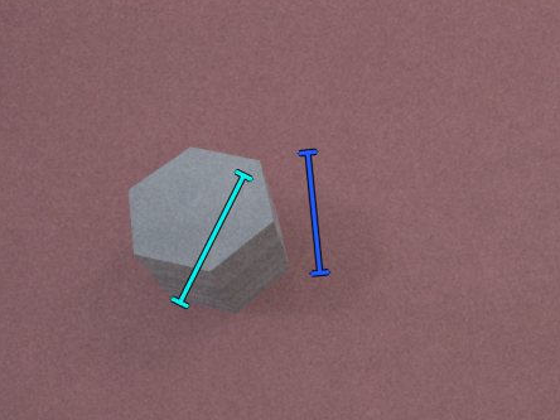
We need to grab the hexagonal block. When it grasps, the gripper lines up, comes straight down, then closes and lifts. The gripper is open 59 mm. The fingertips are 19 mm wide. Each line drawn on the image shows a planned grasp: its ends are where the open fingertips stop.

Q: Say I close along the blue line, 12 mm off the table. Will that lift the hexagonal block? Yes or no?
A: No
